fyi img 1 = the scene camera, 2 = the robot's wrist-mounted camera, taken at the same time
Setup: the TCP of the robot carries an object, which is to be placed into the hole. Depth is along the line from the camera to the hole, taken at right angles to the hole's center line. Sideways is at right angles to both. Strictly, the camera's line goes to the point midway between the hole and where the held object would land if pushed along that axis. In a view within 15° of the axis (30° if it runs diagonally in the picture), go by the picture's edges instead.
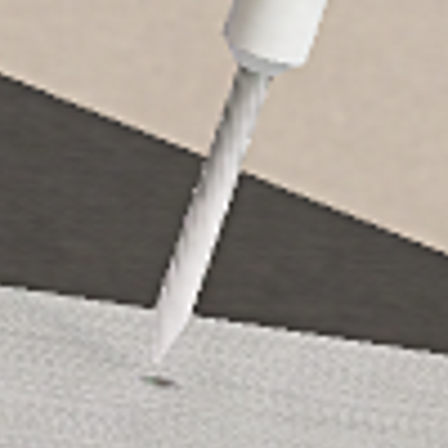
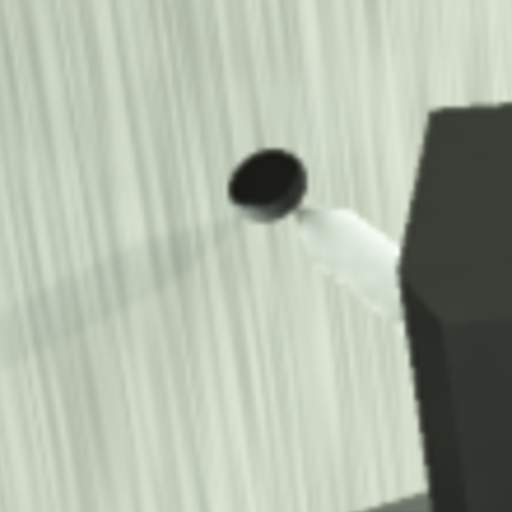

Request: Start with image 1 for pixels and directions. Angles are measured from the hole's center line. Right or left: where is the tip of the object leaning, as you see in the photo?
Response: left

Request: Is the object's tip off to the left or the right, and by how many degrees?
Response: The left, 8°

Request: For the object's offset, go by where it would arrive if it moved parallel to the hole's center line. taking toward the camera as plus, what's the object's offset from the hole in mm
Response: +1.0 mm

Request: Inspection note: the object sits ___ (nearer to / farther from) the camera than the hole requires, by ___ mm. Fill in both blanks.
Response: Nearer to, 1.0 mm

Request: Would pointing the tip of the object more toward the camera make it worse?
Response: No

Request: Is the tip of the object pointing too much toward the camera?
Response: No
